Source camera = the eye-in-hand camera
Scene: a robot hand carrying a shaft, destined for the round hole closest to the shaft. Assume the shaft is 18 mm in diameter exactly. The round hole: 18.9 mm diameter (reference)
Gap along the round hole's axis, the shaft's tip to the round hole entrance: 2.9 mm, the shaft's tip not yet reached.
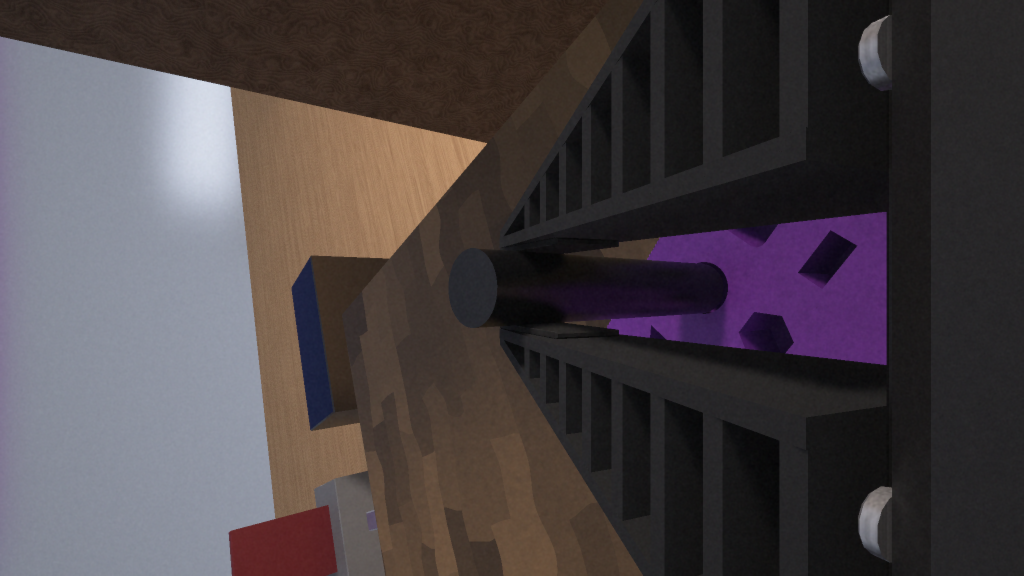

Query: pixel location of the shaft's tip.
(699, 288)
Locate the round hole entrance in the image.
(703, 287)
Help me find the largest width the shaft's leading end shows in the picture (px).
50
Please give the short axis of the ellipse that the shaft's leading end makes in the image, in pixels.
47
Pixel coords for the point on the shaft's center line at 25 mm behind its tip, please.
(661, 288)
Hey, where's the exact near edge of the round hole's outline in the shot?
(728, 287)
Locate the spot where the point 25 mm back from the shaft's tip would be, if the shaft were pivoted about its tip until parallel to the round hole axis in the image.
(657, 288)
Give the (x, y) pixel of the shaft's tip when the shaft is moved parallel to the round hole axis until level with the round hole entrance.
(703, 288)
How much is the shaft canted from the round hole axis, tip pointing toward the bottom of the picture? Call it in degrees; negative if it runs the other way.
0
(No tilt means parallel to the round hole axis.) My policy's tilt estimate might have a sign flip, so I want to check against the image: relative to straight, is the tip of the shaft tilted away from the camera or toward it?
The tip is tilted away from the camera.
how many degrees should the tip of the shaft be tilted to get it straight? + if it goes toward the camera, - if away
+3°
